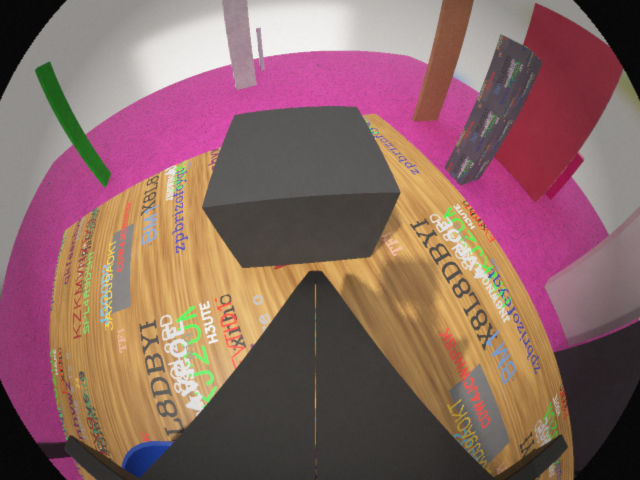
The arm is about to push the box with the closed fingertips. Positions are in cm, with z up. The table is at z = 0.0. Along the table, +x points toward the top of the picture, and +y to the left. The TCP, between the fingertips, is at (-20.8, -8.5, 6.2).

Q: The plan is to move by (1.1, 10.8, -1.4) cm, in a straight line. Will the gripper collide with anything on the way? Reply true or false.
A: false

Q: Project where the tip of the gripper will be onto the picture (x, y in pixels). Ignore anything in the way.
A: (158, 260)

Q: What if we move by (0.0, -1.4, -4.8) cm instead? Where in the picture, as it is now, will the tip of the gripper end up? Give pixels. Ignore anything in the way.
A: (335, 300)

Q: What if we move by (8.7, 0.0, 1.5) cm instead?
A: (317, 141)
